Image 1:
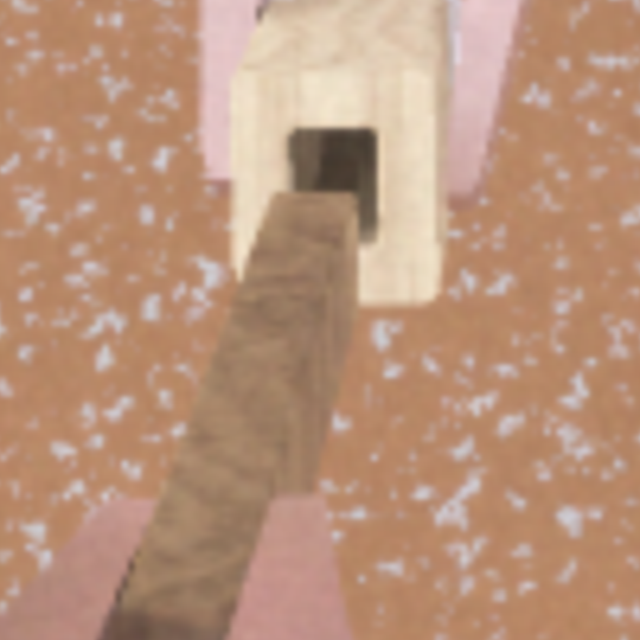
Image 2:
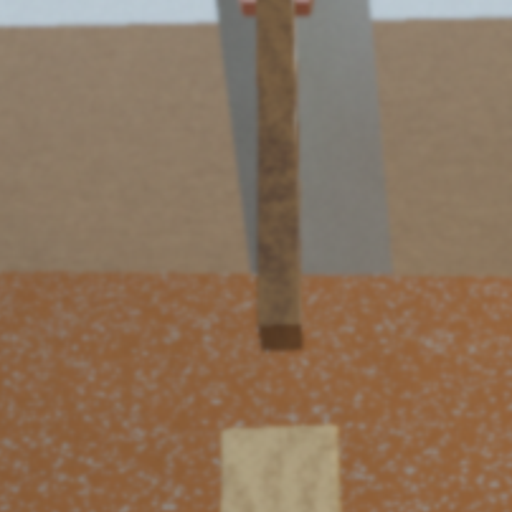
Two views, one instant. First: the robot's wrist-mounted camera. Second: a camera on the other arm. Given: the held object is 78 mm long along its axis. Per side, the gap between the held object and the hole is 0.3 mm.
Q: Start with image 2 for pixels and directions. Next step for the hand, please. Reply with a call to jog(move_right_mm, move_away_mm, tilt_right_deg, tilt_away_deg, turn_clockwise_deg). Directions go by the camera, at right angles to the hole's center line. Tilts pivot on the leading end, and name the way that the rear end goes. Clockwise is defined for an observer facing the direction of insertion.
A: jog(0.0, 0.0, 0, 0, 0)
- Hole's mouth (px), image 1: (333, 189)
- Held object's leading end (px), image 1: (314, 252)
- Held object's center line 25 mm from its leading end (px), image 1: (281, 361)
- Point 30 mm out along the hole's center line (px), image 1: (298, 304)
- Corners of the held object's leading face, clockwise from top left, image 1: (268, 193), (356, 191), (359, 312), (272, 313)
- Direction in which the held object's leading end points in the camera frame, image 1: [0.00, -0.16, 0.99]
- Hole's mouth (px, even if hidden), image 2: (282, 450)
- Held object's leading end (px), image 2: (281, 338)
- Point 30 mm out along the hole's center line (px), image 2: (279, 261)
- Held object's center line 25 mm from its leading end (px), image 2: (279, 190)
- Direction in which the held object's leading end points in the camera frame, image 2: [0.08, 0.89, -0.45]
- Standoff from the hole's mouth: 17.4 mm
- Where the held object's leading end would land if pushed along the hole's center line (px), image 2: (282, 450)
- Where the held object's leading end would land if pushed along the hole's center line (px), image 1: (333, 189)
